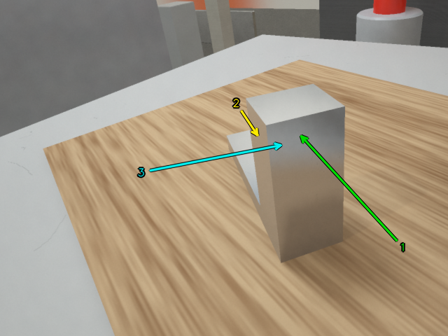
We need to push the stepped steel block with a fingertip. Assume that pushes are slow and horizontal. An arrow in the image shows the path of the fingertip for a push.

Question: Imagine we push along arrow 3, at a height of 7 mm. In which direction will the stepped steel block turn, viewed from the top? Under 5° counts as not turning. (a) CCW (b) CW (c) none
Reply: b
